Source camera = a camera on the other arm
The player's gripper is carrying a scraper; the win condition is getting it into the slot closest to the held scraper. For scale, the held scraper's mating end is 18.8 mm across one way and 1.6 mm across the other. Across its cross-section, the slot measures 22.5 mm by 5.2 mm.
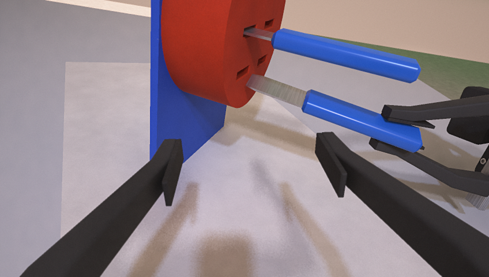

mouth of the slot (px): x=243, y=73
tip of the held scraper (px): x=249, y=79
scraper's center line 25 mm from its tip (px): x=282, y=91
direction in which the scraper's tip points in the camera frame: [-0.93, -0.35, 0.09]
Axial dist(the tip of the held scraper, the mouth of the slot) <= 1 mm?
yes
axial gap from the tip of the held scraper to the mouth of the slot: 0.9 mm
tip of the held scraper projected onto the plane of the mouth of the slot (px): x=247, y=79
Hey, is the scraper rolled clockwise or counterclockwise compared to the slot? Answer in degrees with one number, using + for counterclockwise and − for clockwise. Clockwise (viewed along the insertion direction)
13
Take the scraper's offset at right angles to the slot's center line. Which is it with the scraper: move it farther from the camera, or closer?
Move it closer to the camera, 13.5 mm.
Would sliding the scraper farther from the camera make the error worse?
Yes
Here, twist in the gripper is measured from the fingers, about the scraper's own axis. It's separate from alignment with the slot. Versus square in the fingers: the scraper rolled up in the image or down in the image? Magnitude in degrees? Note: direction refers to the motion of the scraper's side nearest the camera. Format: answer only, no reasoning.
20 degrees down
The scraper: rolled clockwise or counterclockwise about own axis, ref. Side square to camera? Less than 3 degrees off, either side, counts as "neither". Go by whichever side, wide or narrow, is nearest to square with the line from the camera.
counterclockwise
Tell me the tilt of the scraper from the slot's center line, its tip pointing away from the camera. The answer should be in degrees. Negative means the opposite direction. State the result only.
-8
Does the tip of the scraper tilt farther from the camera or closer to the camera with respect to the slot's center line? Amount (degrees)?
8 degrees closer
